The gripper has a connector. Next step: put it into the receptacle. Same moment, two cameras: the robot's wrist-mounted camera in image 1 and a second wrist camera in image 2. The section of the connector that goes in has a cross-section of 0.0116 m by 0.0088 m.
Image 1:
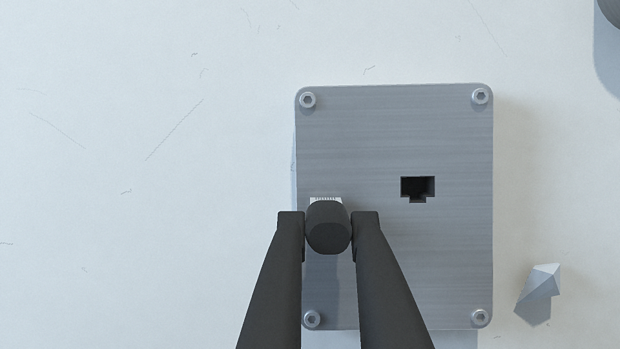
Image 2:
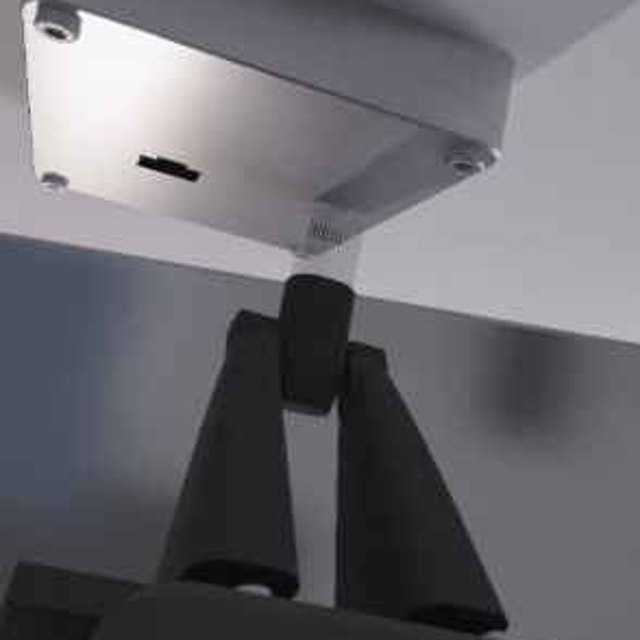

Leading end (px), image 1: x=325, y=205
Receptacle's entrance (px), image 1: x=417, y=186
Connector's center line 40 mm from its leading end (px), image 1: x=329, y=238
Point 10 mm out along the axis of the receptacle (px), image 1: x=423, y=188
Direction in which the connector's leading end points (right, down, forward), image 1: [0.00, -0.18, 0.98]
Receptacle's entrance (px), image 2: x=168, y=169
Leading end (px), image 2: x=333, y=219
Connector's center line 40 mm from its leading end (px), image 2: x=298, y=405
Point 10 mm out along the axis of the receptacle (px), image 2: x=157, y=213
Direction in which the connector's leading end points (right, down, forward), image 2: [0.19, -0.92, 0.33]
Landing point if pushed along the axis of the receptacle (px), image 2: x=335, y=208
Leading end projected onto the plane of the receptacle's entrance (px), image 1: x=325, y=205
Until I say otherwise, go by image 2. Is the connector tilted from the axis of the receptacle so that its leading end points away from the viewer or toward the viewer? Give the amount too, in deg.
Away, 7 deg
